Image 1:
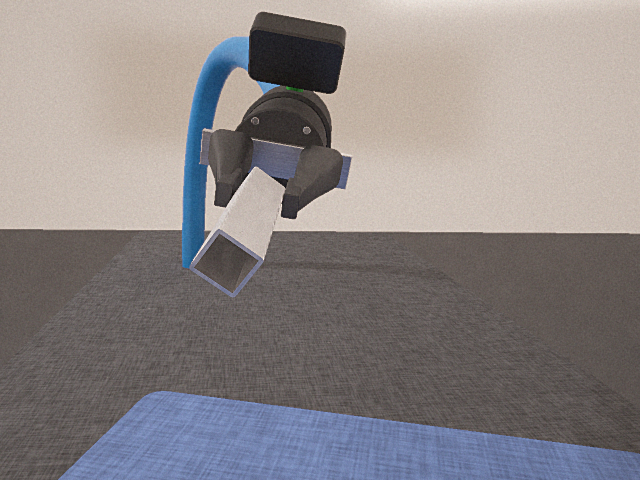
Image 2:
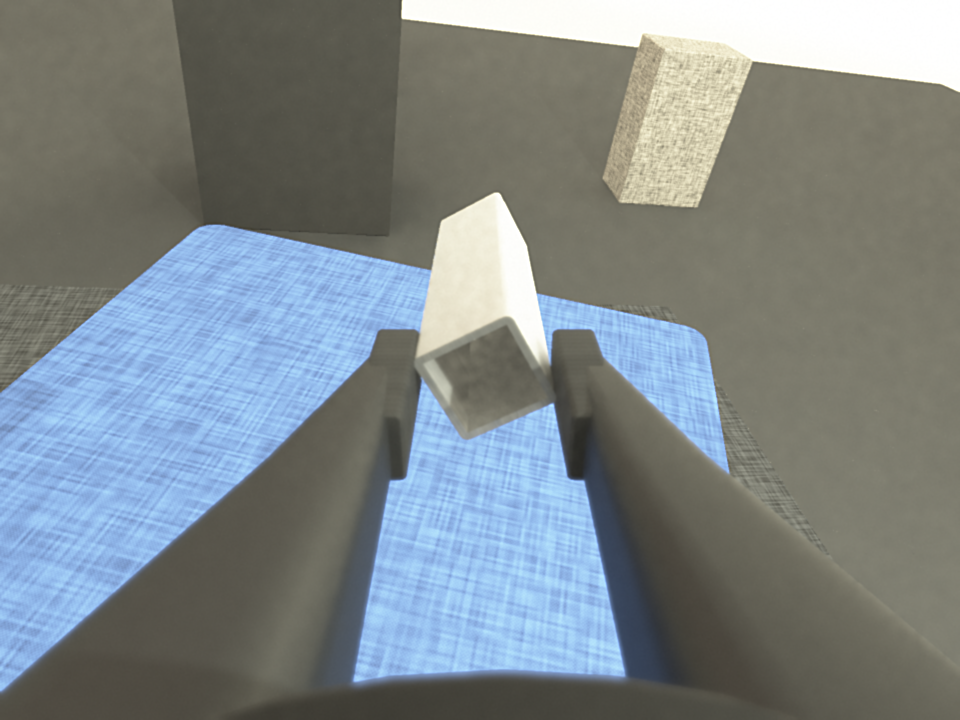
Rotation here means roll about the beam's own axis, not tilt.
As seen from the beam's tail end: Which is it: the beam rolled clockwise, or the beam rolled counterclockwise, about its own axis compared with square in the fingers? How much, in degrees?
28 degrees counterclockwise

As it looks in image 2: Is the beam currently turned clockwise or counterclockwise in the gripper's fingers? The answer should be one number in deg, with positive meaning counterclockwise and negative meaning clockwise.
28

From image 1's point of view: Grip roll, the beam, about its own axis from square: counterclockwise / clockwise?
clockwise

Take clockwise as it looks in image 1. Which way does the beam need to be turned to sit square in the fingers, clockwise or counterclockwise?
counterclockwise
